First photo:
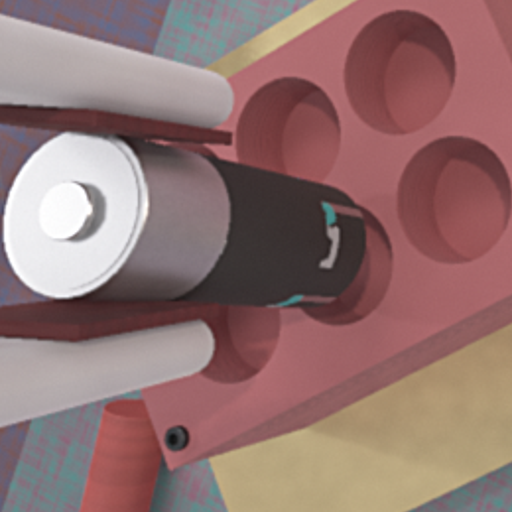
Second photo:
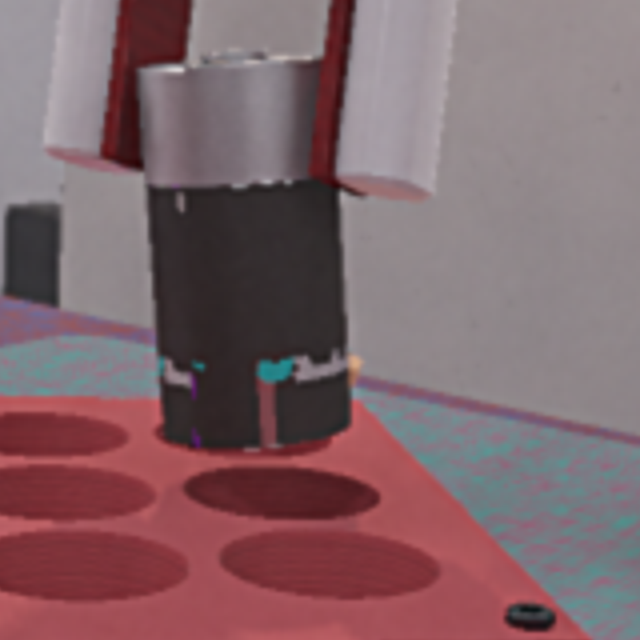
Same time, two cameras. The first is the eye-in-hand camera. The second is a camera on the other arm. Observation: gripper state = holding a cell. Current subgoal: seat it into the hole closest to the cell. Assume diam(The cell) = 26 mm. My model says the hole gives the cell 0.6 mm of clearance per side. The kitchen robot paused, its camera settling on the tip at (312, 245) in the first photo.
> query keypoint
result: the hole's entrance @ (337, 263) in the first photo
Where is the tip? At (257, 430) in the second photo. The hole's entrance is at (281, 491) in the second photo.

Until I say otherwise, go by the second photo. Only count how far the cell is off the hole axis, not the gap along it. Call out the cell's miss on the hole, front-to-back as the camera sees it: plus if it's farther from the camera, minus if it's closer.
+1.3 mm
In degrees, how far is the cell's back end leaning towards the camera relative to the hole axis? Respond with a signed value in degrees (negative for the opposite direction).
-2
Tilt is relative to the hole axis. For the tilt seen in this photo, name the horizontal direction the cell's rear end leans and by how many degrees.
Left, 7°
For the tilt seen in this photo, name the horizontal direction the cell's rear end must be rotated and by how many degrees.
Right, 7°
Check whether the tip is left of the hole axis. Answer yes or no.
Yes
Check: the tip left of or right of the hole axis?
Left
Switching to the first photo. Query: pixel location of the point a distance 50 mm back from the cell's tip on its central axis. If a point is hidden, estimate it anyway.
(72, 211)
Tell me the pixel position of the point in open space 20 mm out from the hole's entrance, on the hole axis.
(264, 266)
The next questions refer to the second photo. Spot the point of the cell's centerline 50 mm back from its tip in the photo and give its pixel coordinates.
(234, 60)
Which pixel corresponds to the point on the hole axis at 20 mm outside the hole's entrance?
(289, 348)
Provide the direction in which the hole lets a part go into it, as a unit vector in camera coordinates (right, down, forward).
[-0.05, 0.98, 0.19]
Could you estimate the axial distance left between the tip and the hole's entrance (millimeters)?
8.1 mm
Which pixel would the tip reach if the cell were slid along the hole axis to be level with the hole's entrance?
(254, 487)
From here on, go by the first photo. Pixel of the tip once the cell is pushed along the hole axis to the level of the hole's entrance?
(339, 245)
